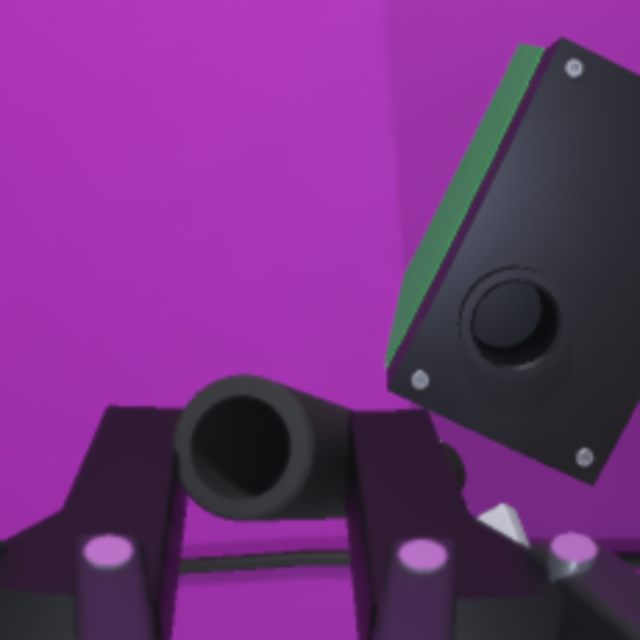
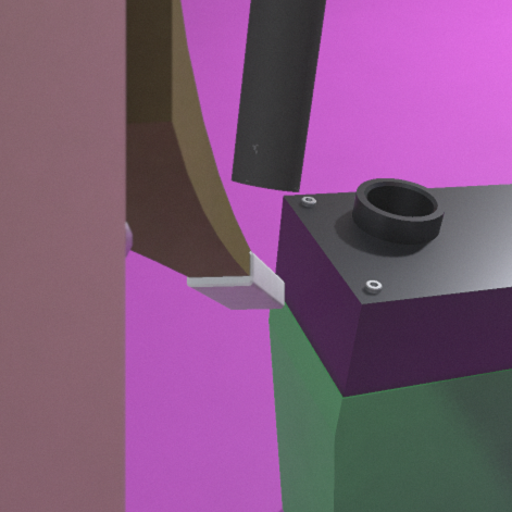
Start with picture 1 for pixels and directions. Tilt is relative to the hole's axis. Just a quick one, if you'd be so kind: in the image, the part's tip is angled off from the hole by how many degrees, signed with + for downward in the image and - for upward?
+17.3°
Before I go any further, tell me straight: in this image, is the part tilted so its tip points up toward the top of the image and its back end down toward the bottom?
No
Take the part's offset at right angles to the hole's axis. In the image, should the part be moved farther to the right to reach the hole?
Yes
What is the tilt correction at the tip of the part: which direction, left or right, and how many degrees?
Left, 12.3°
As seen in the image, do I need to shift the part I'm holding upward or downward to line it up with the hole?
upward
